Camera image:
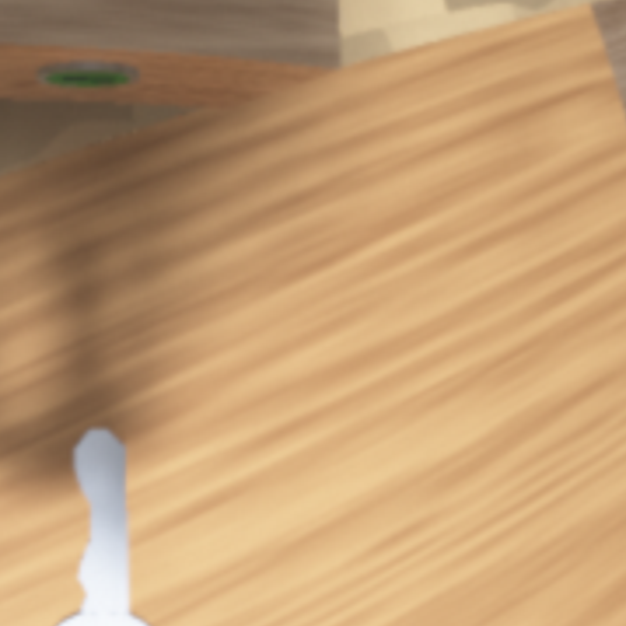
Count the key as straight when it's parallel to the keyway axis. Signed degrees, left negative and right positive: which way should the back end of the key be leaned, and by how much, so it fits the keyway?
-2°

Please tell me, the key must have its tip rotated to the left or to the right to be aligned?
To the right.

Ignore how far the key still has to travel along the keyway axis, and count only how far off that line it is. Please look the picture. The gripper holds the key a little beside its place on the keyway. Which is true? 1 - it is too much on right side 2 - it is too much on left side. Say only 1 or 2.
1

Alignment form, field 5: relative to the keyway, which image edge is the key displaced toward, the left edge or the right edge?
Right edge

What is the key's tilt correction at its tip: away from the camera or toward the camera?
The tip needs 8° toward the camera.

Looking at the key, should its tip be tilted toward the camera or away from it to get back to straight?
toward

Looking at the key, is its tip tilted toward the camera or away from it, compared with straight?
away

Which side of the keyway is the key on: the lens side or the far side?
the lens side

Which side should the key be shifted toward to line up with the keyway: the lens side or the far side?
the far side

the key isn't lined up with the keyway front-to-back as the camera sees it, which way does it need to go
back, away from the camera
